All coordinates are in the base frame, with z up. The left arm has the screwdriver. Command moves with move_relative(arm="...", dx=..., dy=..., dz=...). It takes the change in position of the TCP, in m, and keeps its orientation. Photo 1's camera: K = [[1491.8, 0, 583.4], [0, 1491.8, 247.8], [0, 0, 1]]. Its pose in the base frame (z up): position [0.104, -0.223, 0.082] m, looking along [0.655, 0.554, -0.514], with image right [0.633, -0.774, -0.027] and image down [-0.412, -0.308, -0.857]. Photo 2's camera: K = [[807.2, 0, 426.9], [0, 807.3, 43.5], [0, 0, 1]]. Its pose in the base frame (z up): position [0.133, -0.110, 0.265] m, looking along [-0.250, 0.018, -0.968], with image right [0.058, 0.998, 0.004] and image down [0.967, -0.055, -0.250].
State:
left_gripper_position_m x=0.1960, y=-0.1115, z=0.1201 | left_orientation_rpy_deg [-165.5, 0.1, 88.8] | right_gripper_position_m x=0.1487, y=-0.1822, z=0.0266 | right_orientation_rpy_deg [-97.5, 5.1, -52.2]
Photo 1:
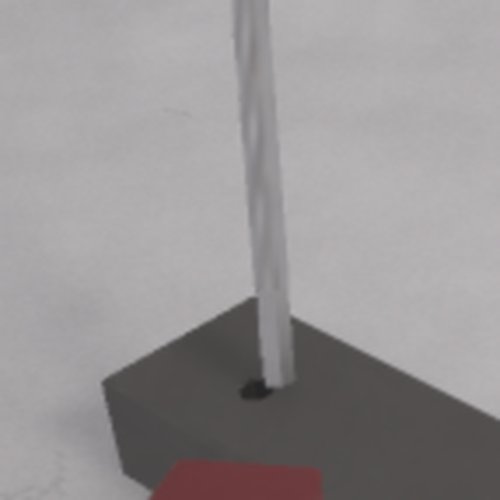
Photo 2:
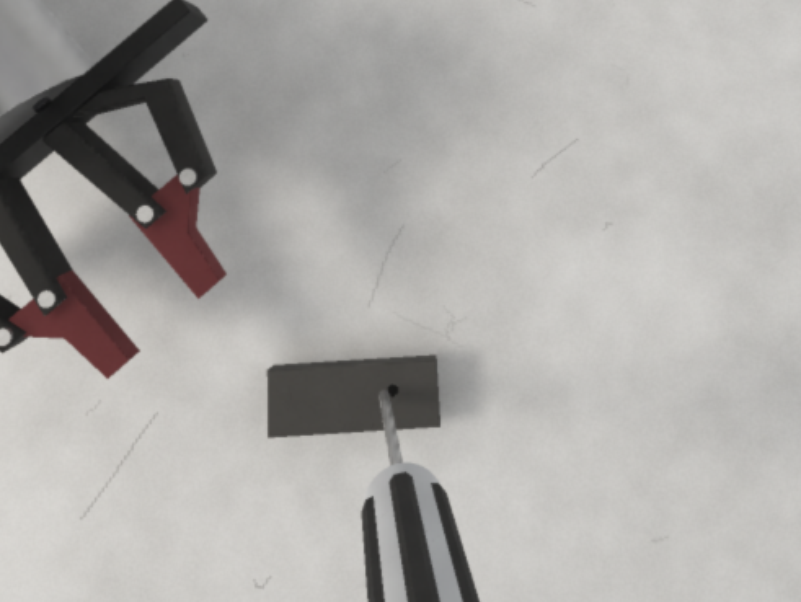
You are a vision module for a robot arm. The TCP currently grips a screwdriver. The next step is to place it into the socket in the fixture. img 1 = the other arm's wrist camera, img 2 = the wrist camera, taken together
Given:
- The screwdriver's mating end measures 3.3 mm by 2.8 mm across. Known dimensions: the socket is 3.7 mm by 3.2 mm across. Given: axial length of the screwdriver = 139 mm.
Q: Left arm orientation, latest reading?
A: [-165.5, 0.1, 88.8]
